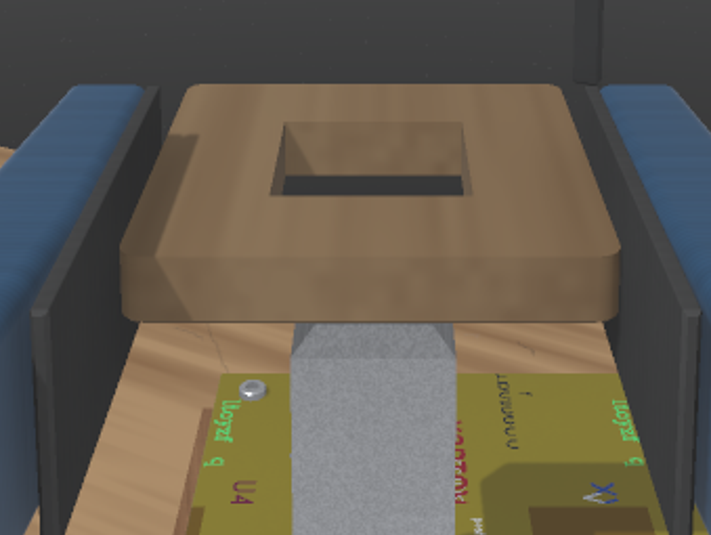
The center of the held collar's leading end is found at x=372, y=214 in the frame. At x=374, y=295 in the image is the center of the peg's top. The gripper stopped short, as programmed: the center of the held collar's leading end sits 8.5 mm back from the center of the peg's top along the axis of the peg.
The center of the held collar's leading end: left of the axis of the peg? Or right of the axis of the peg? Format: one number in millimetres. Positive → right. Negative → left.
-0.1
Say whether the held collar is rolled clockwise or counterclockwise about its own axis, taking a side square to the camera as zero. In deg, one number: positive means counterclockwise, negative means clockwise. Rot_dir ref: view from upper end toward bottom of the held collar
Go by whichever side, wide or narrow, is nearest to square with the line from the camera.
-1
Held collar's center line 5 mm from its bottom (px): x=372, y=161
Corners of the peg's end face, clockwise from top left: x=320, y=268, x=428, y=268, x=432, y=324, x=314, y=324
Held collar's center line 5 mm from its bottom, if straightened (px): x=372, y=161
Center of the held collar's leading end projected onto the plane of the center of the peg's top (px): x=372, y=302
